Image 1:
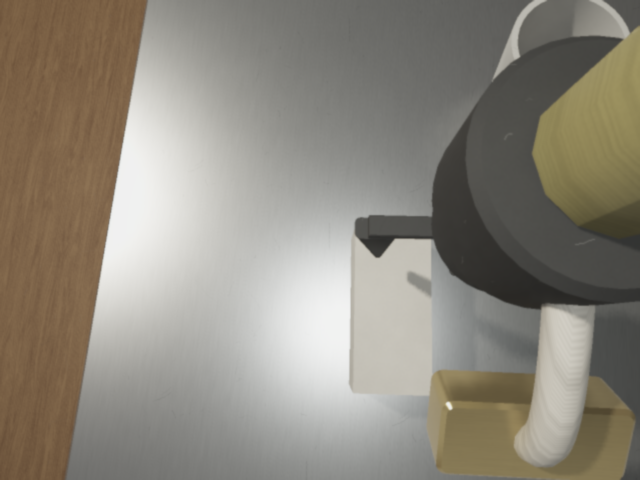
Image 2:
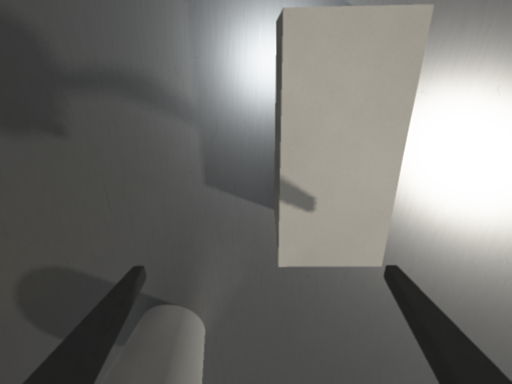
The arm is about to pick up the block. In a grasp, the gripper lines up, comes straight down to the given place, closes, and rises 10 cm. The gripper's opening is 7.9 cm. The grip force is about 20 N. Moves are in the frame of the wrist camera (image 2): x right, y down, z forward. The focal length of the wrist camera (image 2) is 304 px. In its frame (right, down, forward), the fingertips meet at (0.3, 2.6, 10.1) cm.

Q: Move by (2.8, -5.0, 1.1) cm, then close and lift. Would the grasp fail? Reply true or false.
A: false

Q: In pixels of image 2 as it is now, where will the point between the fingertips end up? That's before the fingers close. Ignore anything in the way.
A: (338, 128)
